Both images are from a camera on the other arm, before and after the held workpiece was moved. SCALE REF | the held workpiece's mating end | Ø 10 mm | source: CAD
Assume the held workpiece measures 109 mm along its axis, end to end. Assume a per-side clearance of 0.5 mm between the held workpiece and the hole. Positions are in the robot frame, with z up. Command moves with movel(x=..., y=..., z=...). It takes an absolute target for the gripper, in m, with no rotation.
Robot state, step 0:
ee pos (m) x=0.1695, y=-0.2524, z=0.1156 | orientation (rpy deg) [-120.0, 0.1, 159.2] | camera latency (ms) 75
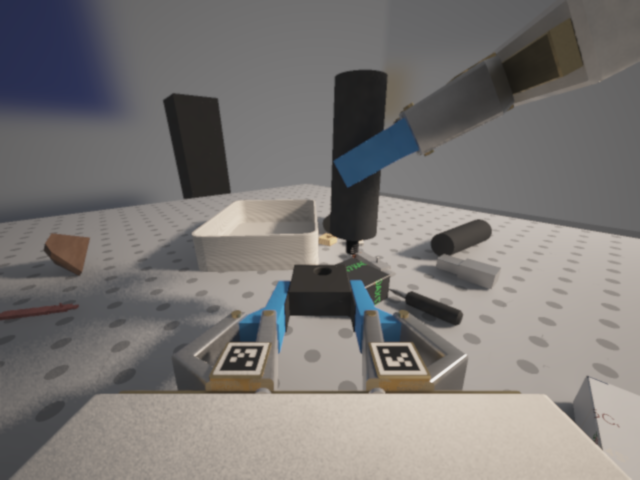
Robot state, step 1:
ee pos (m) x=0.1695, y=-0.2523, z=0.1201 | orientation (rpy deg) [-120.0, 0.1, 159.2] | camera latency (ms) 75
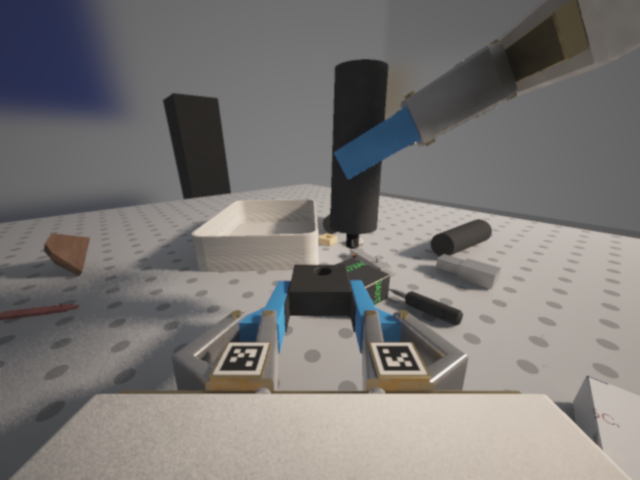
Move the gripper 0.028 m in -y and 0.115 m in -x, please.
movel(x=0.0545, y=-0.2803, z=0.1201)
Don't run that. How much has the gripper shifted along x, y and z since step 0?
x=0.0000, y=0.0001, z=0.0045
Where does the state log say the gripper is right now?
x=0.1695, y=-0.2523, z=0.1201
